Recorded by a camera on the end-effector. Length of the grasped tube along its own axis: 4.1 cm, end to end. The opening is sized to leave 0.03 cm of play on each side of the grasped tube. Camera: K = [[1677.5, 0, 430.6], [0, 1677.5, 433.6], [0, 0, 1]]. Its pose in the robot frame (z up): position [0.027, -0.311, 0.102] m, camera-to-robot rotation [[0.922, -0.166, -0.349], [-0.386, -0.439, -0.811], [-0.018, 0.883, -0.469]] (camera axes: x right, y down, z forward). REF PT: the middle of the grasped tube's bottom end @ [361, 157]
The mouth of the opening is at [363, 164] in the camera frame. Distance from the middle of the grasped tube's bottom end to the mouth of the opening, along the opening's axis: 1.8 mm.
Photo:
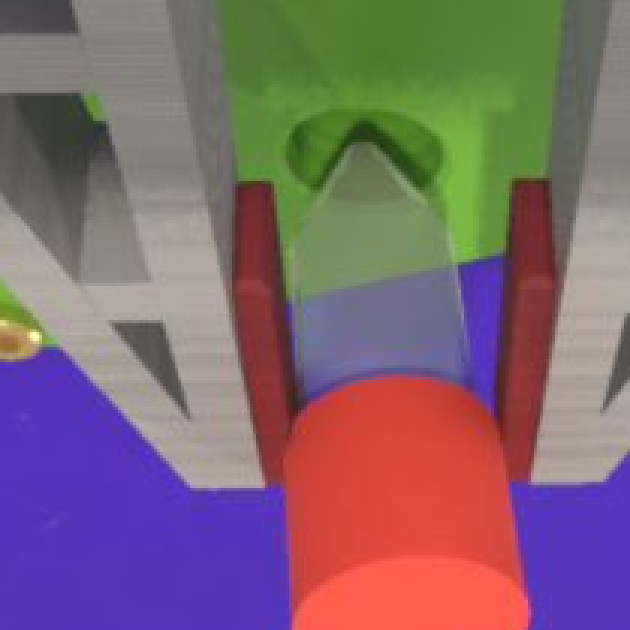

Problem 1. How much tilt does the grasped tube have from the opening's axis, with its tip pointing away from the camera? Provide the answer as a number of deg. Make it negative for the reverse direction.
13
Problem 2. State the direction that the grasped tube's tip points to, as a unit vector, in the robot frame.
[-0.19, -0.15, -0.97]
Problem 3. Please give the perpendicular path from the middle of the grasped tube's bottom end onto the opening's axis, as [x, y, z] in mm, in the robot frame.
[-1.3, -3.0, 0.0]
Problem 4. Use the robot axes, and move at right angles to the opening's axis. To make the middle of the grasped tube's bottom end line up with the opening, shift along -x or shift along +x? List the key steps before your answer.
Move right ≈ 0.1 mm, along [0.90, -0.44, 0.00]
Move farther from the camera ≈ 3.2 mm, along [-0.44, -0.90, 0.00]
x: 0.1 × 0.9 + 3.2 × -0.44 = -1.3 mm
Final answer: -x
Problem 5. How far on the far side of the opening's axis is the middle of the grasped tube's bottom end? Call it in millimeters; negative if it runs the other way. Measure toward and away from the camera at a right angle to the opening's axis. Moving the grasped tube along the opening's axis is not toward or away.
-3.2
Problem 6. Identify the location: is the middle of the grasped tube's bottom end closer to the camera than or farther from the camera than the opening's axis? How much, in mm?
closer, 3.2 mm
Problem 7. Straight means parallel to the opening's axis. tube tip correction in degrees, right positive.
6
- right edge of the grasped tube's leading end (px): [381, 156]
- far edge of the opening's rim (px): [361, 210]
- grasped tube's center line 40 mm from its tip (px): [409, 615]
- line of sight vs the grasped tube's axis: 40°
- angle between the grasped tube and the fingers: 78°
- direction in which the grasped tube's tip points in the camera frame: [-0.10, -0.76, 0.64]
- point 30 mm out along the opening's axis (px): [346, 530]
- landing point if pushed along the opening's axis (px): [362, 137]
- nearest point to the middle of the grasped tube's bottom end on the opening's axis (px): [362, 184]
